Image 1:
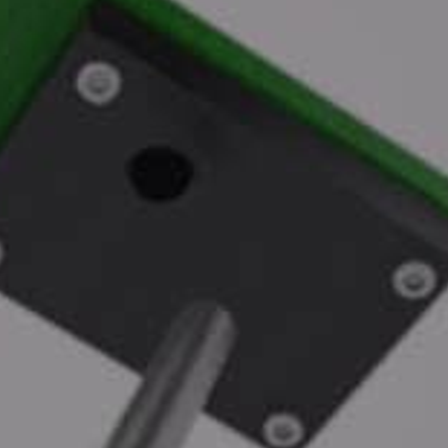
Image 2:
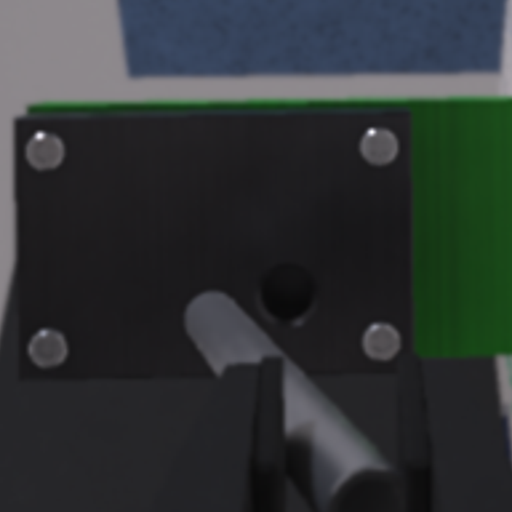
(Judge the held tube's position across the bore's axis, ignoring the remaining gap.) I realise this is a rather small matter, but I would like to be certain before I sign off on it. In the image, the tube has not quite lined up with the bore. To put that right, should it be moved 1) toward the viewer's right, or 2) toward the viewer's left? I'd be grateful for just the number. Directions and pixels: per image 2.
1
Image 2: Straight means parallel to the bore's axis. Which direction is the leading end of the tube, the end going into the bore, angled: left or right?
left
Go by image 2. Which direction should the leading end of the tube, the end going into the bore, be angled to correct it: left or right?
right
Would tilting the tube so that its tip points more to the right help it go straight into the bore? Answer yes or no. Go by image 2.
yes
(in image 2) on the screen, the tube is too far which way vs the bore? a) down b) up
b
